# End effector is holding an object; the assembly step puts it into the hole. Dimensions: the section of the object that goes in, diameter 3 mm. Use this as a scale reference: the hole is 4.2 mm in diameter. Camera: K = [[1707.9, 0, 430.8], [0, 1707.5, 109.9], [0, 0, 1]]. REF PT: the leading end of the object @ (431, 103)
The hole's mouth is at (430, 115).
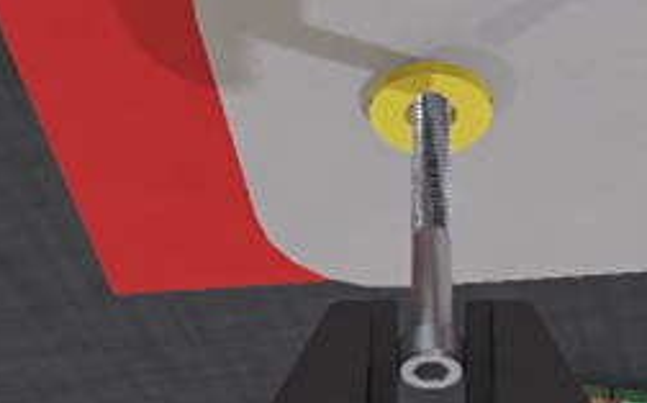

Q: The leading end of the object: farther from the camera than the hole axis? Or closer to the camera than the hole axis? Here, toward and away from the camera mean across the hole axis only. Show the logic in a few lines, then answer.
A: Tip at (431, 103), hole at (430, 115)
Gap along the axis ≈ 1.7 mm
Pushed straight in, it lands at (431, 86)
Its miss has a component of 28.6 px closer to the camera
Scale that way ≈ 8.62 px/mm
Offset = 28.6 / 8.62 = 3.3 mm
Final answer: Closer
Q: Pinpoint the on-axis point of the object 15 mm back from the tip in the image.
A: (431, 261)
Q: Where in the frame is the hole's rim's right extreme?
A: (457, 115)
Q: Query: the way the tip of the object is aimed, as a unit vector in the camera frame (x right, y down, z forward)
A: [0.00, -0.75, 0.66]
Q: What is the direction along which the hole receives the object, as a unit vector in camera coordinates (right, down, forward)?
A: [0.00, -0.75, 0.67]
